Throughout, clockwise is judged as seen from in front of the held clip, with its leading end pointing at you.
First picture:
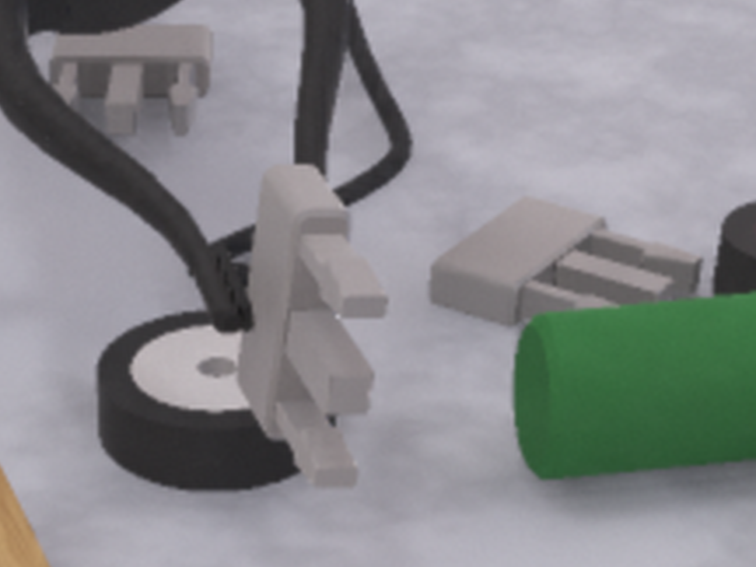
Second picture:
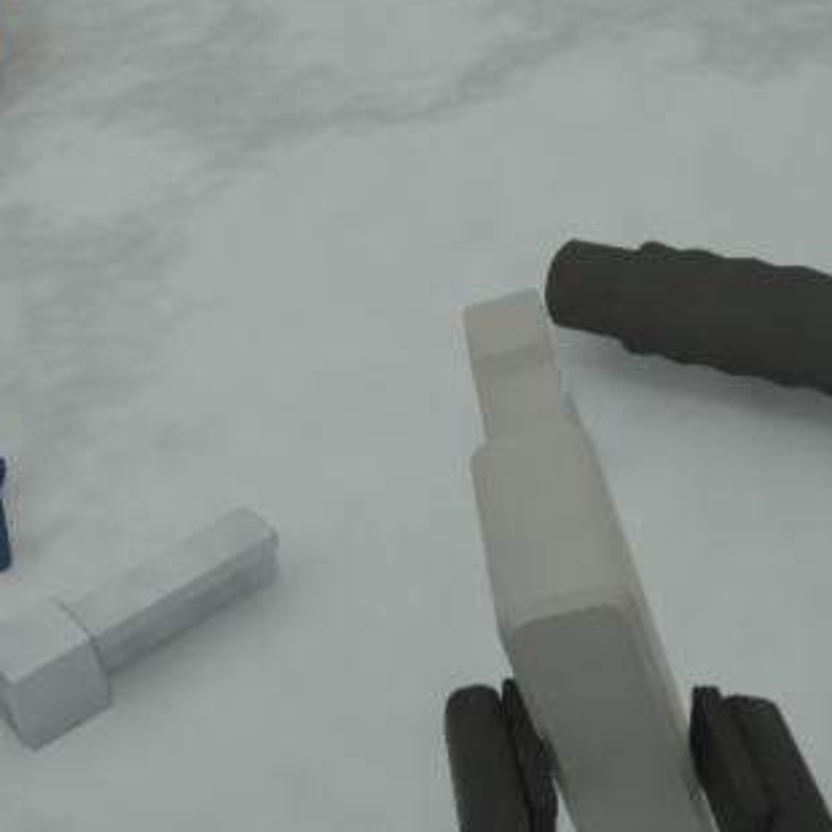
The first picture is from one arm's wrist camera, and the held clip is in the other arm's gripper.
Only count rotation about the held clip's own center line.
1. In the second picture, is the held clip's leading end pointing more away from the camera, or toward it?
away
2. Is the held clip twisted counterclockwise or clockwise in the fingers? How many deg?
clockwise, 19.6°
